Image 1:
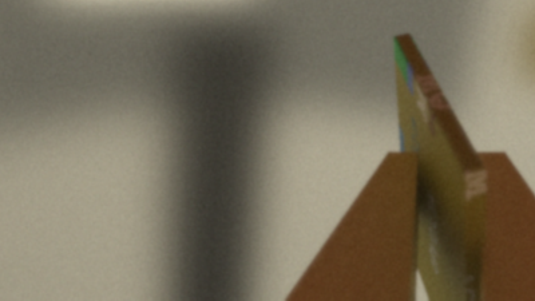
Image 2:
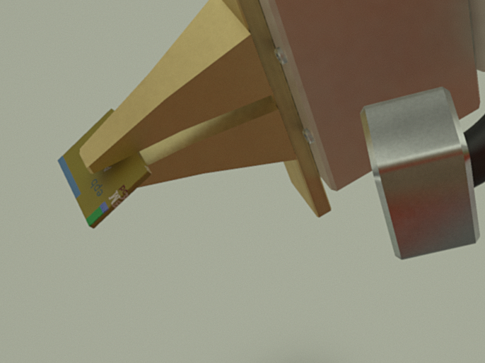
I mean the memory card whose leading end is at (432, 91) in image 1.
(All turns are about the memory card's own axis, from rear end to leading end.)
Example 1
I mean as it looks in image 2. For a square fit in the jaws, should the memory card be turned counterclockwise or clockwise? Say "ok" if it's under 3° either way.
clockwise
